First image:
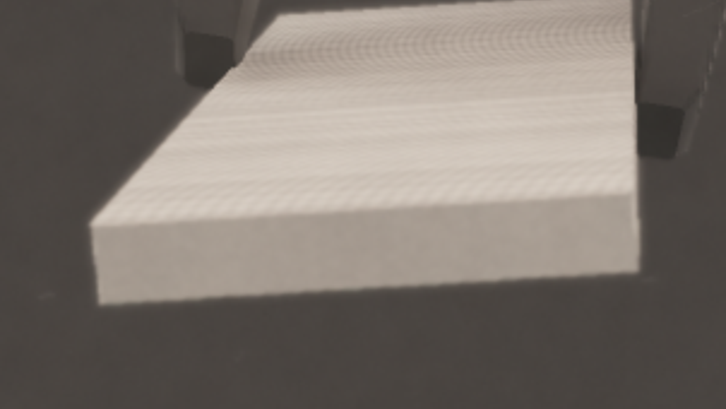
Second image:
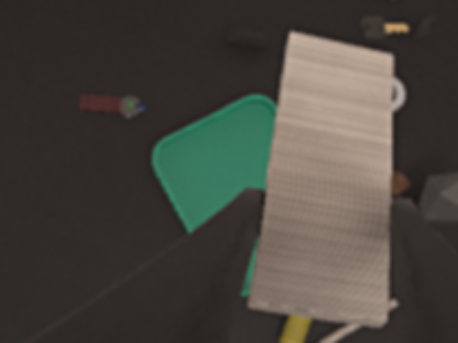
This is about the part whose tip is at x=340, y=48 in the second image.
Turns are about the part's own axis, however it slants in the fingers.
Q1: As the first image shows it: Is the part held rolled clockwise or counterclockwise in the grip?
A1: Counterclockwise
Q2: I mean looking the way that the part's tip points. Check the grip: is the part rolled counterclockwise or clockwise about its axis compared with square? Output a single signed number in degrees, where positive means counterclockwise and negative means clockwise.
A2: -13
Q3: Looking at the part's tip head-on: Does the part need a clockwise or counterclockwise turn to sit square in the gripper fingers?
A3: Clockwise
